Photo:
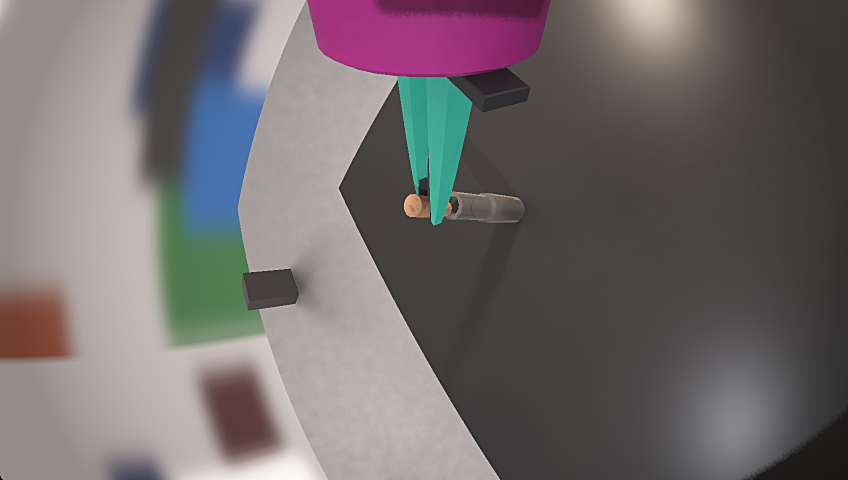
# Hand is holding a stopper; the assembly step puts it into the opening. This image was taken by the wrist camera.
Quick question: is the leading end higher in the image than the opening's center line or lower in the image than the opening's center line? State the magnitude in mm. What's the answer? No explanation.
Lower, 3 mm
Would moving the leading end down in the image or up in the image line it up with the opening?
Up
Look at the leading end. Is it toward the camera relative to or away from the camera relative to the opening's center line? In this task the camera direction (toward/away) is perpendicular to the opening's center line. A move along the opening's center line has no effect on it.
Away
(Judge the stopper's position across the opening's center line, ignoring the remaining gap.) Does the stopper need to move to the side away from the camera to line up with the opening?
No
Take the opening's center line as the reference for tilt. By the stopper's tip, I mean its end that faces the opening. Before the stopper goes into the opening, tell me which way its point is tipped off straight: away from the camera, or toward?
Away
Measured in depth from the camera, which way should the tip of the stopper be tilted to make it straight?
Toward the camera
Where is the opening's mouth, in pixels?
[451, 205]
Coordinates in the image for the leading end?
[445, 208]
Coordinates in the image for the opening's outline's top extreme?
[451, 195]
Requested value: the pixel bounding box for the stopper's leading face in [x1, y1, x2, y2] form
[439, 201, 451, 216]
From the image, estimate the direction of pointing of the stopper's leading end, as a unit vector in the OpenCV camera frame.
[0.62, -0.02, 0.79]
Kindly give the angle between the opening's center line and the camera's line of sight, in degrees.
40°
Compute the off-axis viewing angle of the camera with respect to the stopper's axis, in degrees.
35°
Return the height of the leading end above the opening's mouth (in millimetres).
3 mm
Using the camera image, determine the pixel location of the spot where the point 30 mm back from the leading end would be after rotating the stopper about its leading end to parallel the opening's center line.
[415, 207]
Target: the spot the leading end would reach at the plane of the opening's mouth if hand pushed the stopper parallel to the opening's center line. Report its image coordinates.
[448, 208]
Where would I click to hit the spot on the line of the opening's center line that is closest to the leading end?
[448, 205]
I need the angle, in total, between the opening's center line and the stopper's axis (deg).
6°
